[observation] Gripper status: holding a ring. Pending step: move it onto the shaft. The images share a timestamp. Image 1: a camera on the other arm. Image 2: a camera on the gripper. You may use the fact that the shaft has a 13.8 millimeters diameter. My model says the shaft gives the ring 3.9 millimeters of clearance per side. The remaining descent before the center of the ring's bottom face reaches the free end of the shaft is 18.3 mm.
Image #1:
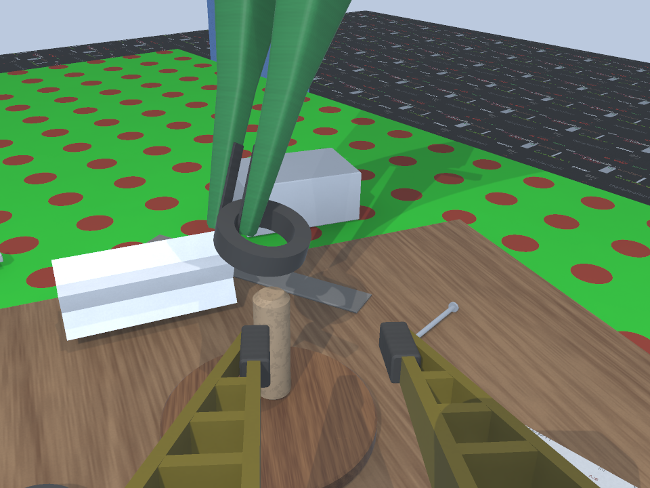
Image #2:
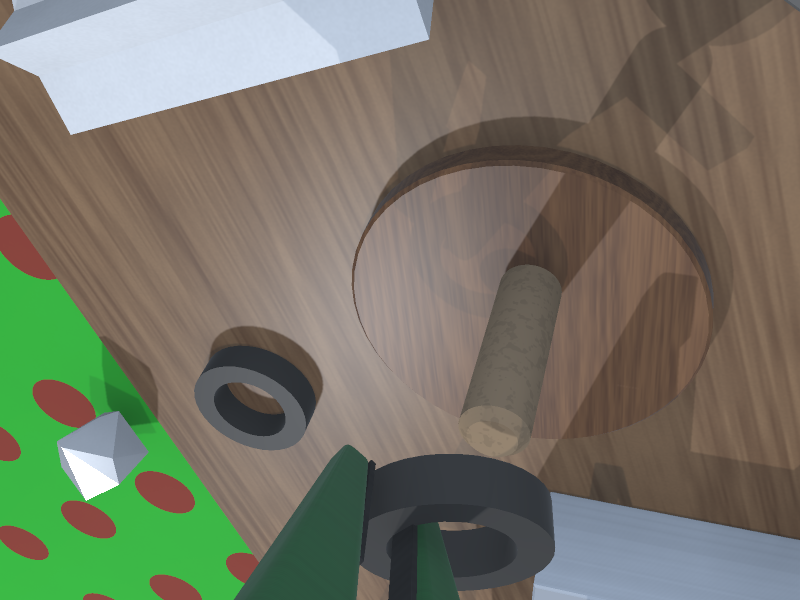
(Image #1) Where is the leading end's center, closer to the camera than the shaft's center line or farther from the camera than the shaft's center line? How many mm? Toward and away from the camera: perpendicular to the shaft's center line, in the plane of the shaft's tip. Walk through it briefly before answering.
Image #1: leading end at (260, 245), shaft at (271, 293)
Image #2: leading end at (451, 502), shaft at (492, 439)
Let g be the gap along the axis, d the offset away from image #1's camera, and s the offset to the right in image #1
s ≈ -3.5 mm
In image #1 it looks 17.2 mm out along the axis: 0.84 g + 0.54 d = 17.2
In image #2 it looks 12.1 mm out along the axis: 0.76 g - 0.64 d - 0.1 s = 12.1
Solving: g = 18.3 mm, d = 3.4 mm
Answer: 3.4 mm farther

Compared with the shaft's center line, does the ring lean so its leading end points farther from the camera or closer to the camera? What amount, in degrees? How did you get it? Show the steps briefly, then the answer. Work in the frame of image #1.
If it were straight, the ring would be seen about 62° from end-on
It's seen about 52° from end-on
Its tail end leans 62 - 52 = 10° closer to the camera, so its leading end points farther from the camera
Answer: 10° farther

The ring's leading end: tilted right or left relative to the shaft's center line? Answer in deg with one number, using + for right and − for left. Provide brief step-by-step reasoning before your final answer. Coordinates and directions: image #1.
Leading end at (260, 245)
10 mm back along its center line: (265, 223)
If it were straight, that would be at (259, 220)
The difference has a component of 6.1 px right
At about 2.87 px/mm, that's 6.1 / 2.87 = 2.1 mm
Its tail end leans asin(2.1 / 10) = 12° that way, so its leading end points left
Answer: -12

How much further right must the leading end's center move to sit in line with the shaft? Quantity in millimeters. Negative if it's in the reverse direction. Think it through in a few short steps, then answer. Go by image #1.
Leading end at (260, 245), shaft at (271, 293)
Gap along the axis ≈ 18.3 mm
Pushed straight on, it lands at (261, 289)
Its miss has a component of 9.4 px left
Scale that way ≈ 2.72 px/mm
Offset = 9.4 / 2.72 = 3.5 mm
Answer: +3.5

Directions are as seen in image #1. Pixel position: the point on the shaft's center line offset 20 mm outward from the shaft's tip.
(270, 245)

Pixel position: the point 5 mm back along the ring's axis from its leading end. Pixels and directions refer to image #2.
(451, 529)

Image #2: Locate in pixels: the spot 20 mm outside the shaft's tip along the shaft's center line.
(469, 526)

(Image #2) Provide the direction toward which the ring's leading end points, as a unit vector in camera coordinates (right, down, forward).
[0.04, -0.77, 0.63]

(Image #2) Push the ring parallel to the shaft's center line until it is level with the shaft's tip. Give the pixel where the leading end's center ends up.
(473, 424)
